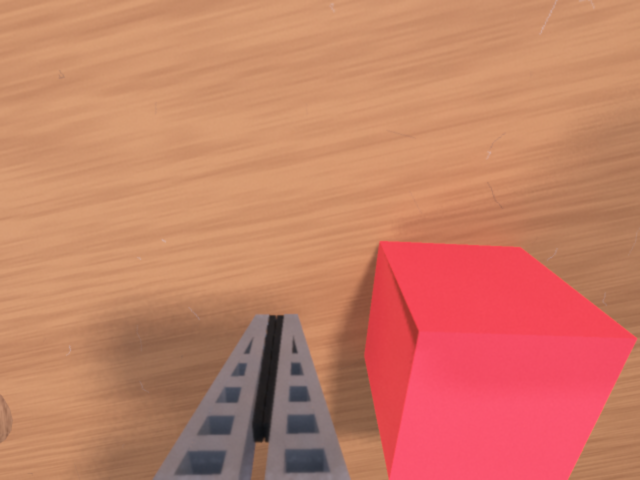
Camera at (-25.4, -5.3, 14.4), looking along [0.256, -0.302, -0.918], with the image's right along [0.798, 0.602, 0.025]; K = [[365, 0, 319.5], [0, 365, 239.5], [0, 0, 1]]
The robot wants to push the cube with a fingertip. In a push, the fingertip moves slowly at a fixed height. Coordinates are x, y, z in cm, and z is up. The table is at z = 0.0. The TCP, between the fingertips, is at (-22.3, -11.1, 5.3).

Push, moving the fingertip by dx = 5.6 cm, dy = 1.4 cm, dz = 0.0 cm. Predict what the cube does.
It slides along with almost no turn.

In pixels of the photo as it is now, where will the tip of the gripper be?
(442, 377)

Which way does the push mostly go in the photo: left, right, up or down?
right

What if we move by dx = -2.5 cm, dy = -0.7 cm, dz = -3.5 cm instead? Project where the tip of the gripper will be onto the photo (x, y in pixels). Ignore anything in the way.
(220, 245)

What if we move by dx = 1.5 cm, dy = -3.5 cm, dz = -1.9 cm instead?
(262, 371)

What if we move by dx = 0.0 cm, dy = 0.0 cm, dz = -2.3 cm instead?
(282, 282)

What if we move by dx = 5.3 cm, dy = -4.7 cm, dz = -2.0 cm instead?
(321, 427)

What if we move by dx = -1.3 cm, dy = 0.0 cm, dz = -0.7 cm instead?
(245, 287)

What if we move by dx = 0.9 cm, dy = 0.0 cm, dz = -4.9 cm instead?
(304, 264)

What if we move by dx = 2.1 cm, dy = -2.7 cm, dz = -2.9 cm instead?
(288, 349)
